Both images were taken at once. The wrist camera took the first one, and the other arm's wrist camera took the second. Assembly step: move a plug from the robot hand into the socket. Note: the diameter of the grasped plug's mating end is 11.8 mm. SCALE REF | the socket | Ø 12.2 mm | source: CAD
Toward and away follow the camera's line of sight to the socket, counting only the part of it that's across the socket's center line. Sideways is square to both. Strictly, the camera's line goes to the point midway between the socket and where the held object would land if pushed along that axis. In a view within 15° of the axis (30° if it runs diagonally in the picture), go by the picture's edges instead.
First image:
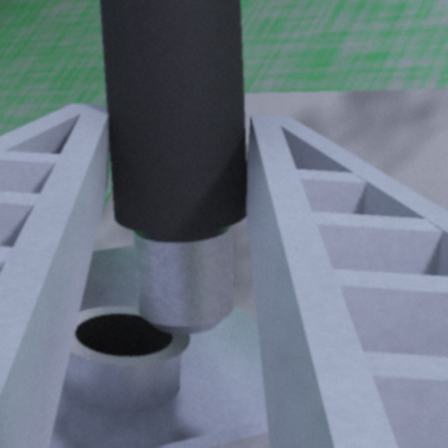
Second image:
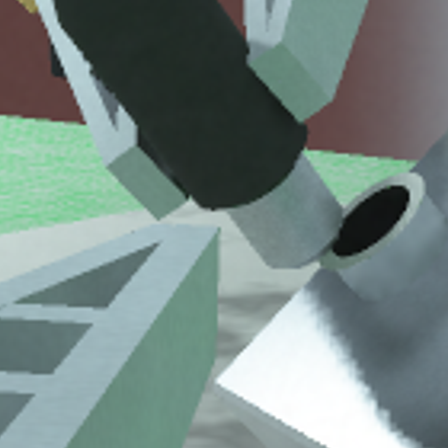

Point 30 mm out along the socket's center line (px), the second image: (217, 46)
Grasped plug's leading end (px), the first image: (186, 321)
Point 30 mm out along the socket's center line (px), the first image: (135, 101)
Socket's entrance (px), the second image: (370, 221)
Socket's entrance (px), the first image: (123, 334)
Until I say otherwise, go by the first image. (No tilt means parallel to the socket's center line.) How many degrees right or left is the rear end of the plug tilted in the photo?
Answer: 6° left.
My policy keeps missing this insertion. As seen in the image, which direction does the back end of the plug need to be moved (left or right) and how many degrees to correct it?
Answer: Right, 6 degrees
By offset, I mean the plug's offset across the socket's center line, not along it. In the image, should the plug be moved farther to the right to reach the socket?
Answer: No
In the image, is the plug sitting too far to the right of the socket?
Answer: Yes
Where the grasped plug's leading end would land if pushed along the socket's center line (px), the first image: (185, 336)
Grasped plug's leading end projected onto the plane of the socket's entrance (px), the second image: (321, 256)
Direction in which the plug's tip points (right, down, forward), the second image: [0.52, 0.70, 0.50]
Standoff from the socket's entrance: 2 mm
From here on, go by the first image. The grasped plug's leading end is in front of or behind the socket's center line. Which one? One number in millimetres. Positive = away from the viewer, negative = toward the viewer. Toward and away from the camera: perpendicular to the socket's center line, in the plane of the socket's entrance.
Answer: 1
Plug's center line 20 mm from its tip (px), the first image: (178, 165)
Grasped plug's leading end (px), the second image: (310, 245)
